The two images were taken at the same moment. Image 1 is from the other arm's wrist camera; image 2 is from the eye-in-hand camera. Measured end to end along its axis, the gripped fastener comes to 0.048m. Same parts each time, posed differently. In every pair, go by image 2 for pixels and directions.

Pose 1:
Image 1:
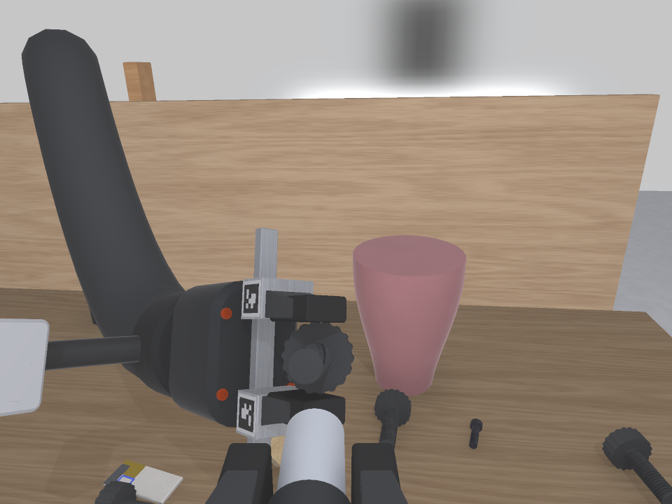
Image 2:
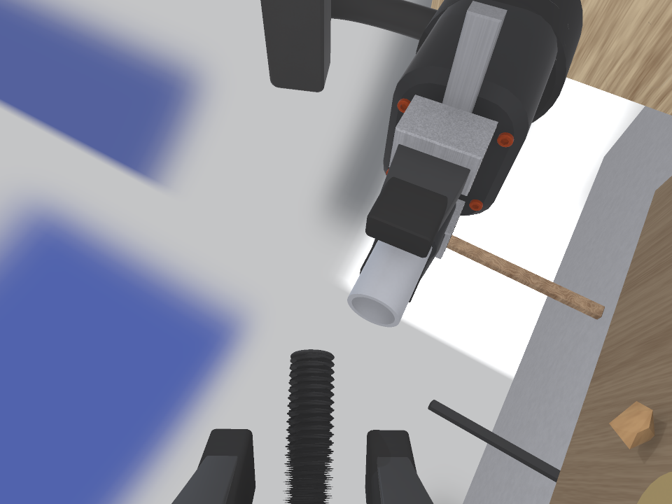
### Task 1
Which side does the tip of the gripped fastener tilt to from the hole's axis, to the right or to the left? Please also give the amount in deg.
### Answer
26° left
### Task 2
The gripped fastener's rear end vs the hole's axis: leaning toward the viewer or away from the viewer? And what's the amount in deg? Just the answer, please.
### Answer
0°
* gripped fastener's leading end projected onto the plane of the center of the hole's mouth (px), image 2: (345, 292)
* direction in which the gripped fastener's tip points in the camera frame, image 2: [0.01, -0.88, 0.47]

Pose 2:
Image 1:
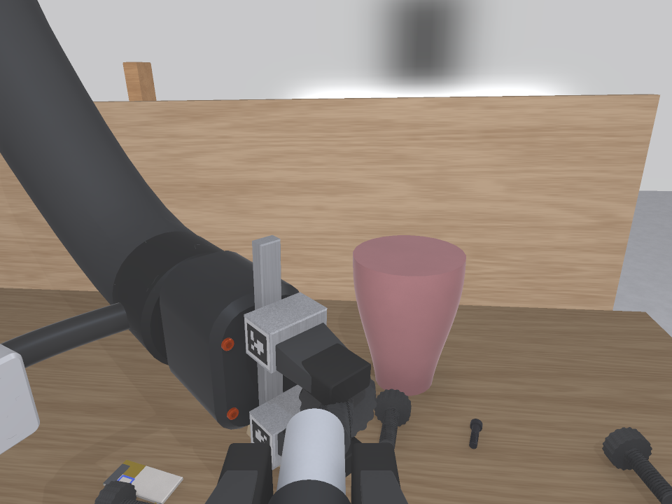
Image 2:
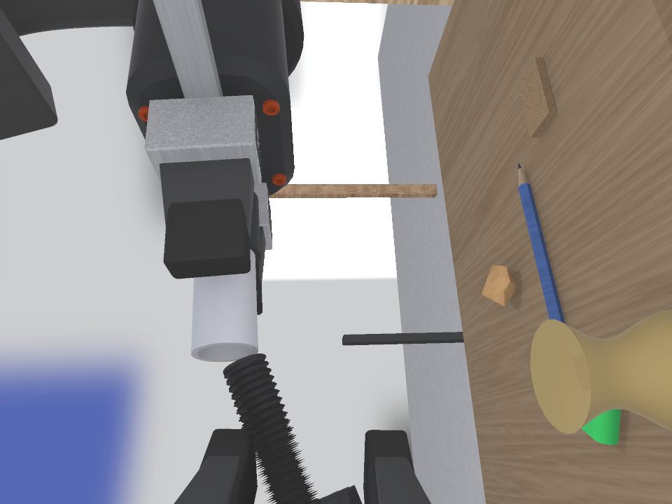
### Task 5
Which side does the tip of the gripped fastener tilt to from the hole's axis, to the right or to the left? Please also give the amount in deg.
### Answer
18° left
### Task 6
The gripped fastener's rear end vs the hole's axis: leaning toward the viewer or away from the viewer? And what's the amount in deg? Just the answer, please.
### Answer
1° away
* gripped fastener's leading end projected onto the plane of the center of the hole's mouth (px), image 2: (244, 355)
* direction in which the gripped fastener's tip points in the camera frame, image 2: [-0.40, -0.84, 0.37]
